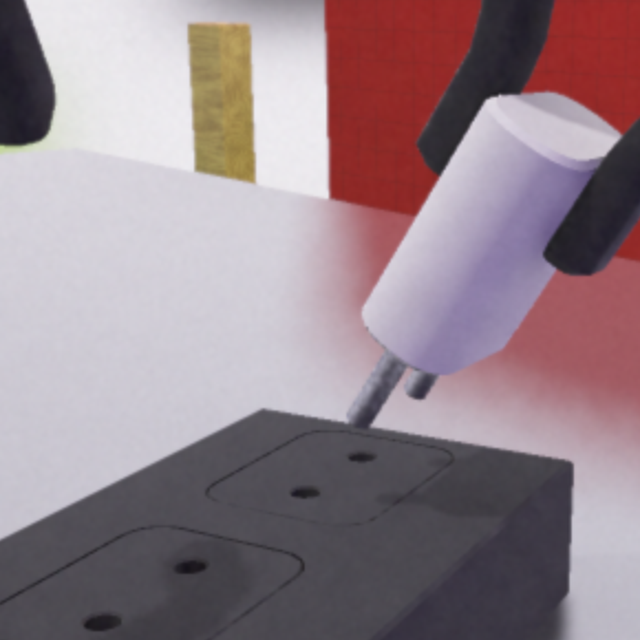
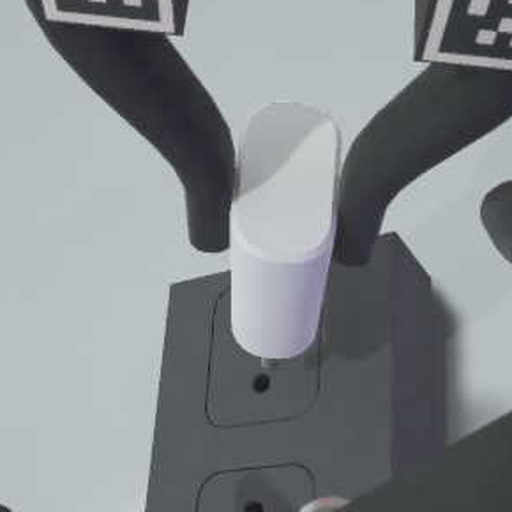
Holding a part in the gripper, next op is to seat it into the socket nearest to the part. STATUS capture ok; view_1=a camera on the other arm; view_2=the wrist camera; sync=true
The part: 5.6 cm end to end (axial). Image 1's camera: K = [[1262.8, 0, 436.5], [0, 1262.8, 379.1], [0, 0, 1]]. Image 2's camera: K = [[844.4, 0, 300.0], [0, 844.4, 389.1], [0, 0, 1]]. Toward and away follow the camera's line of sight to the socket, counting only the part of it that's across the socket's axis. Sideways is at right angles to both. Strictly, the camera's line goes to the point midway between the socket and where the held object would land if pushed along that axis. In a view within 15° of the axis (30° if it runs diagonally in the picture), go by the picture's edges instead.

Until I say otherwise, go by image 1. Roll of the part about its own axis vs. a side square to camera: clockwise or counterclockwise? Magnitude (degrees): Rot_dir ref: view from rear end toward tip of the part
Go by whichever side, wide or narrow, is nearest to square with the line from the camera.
16° clockwise
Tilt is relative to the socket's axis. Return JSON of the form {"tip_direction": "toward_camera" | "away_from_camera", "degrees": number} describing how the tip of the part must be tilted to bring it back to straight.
{"tip_direction": "toward_camera", "degrees": 16}
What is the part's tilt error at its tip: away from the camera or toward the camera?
The tip is off by 16° away from the camera.
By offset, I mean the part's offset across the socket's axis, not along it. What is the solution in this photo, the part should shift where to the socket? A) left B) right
A
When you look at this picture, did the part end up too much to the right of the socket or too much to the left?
right
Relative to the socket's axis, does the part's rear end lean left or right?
right
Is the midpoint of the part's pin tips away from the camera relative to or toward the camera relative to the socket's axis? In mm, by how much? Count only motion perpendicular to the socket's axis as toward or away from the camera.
7.9 mm toward
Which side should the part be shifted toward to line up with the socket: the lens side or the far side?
the far side
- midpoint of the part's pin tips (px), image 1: (386, 407)
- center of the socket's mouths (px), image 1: (334, 473)
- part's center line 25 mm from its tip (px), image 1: (460, 289)
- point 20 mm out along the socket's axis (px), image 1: (332, 363)
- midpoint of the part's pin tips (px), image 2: (274, 325)
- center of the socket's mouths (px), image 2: (263, 347)
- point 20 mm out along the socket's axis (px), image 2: (219, 314)
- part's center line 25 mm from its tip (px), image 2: (279, 269)
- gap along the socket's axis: 14.6 mm
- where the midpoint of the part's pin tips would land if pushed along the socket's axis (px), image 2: (304, 349)
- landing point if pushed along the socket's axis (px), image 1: (386, 489)
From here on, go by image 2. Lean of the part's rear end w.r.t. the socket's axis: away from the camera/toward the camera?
toward
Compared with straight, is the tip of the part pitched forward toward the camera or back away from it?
The tip is pitched back away from the camera.
